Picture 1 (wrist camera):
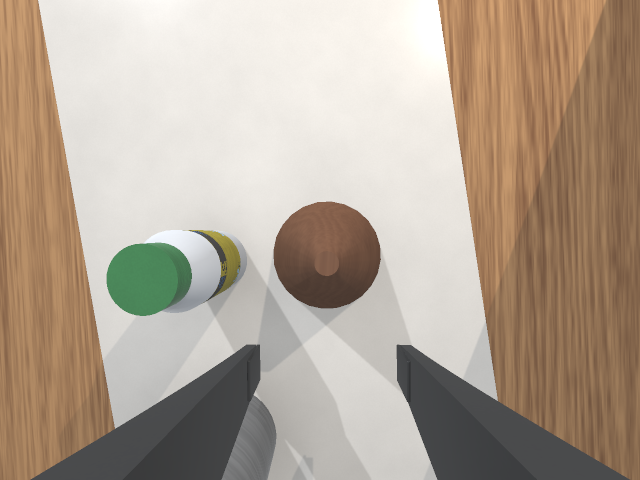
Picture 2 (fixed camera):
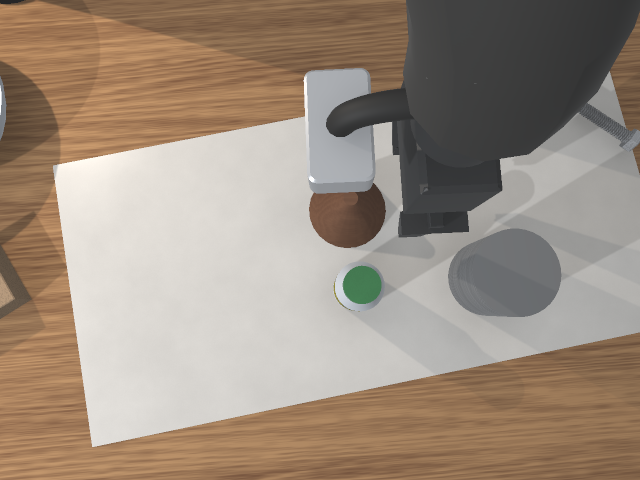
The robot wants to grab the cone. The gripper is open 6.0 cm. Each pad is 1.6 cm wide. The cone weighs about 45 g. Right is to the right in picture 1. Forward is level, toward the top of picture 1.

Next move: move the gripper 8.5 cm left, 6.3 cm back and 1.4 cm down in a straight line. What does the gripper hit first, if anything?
The cylinder
